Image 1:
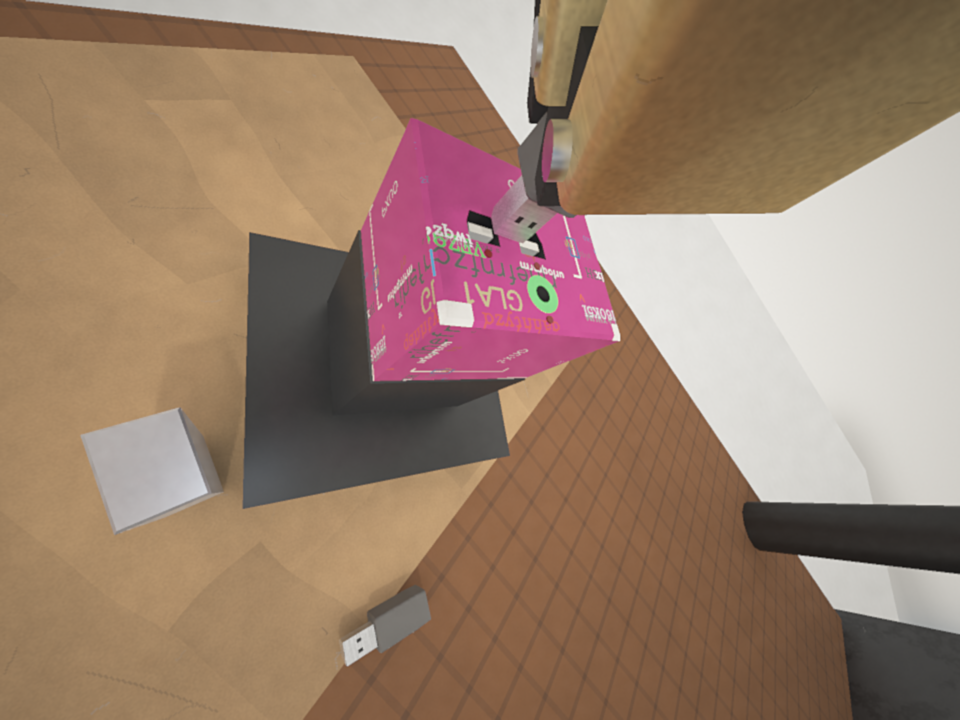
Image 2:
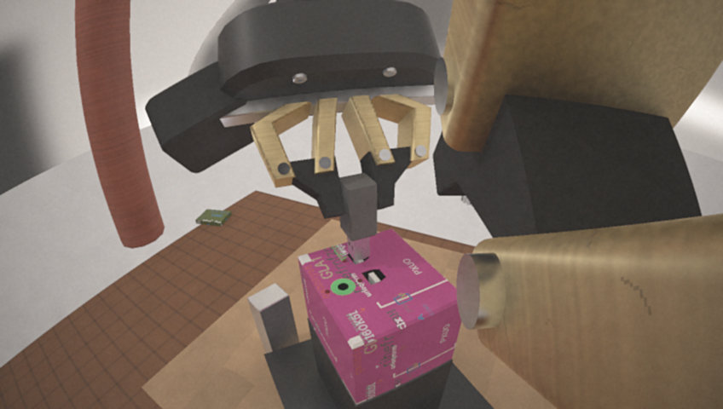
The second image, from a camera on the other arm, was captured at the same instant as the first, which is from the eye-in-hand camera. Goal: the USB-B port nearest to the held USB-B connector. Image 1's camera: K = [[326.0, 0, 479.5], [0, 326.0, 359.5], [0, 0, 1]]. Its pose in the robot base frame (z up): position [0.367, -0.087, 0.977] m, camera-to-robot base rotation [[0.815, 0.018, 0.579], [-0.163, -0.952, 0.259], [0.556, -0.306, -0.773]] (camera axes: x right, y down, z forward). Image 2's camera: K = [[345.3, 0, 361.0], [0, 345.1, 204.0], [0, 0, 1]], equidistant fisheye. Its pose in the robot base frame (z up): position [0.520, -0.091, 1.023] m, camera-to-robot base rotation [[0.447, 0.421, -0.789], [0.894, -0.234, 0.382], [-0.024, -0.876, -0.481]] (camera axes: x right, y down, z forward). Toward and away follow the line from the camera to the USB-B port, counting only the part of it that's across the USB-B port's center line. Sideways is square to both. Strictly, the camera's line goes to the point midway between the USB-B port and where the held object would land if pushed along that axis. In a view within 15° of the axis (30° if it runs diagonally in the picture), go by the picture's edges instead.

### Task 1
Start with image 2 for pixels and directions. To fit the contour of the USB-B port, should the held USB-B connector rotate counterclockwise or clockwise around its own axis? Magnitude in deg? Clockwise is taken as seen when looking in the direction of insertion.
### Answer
3 degrees counterclockwise
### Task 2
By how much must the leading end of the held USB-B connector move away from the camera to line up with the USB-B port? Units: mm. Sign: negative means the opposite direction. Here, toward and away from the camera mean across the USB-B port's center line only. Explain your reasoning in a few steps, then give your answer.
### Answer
Image 2: tip at [359, 254], USB-B port at [358, 256]
Image 1: tip at [505, 225], USB-B port at [482, 228]
Let g be the gap along the axis, d the offset away from image 2's camera, and s the offset to the right in image 2
s ≈ 0.4 mm
In image 2 it looks 1.0 mm out along the axis: 0.79 g + 0.61 d = 1.0
In image 1 it looks 3.2 mm across the axis (right is positive): -0.96 d - 0.29 s = 3.2
Solving: g = 3.9 mm, d = -3.5 mm
=> +3.5
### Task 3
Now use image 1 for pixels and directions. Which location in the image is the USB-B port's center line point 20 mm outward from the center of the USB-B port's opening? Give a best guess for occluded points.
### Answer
[547, 157]
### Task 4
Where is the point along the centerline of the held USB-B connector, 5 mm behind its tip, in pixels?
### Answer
[520, 210]
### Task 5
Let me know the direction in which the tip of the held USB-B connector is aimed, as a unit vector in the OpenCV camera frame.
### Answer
[-0.56, 0.31, 0.77]
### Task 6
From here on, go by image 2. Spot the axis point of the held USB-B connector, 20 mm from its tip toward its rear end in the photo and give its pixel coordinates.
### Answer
[357, 214]
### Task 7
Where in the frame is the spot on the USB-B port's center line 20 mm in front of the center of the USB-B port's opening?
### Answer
[357, 217]
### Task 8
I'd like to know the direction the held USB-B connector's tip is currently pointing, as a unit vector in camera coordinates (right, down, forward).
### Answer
[0.02, 0.88, 0.48]
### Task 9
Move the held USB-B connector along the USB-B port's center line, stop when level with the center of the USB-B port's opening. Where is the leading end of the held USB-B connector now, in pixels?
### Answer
[359, 261]
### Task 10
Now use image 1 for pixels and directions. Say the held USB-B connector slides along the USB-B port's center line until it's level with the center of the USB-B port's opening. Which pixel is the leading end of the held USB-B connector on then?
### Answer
[495, 235]
